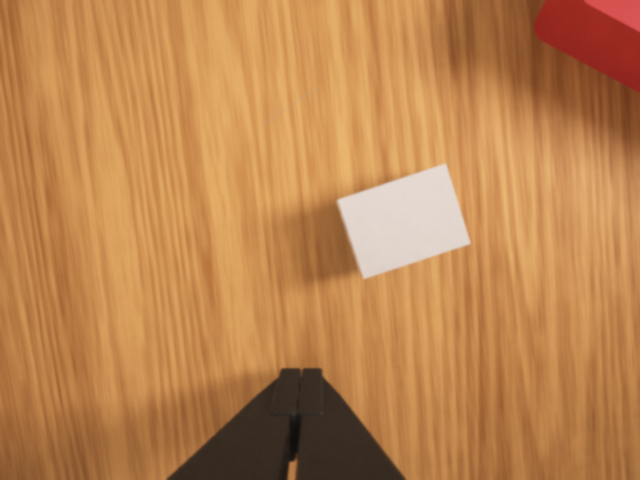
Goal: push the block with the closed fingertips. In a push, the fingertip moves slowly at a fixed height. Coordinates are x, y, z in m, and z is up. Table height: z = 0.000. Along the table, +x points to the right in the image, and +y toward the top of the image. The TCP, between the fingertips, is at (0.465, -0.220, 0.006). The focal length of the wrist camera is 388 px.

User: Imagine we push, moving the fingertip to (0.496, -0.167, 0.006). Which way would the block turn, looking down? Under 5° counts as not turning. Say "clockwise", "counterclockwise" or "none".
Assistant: clockwise
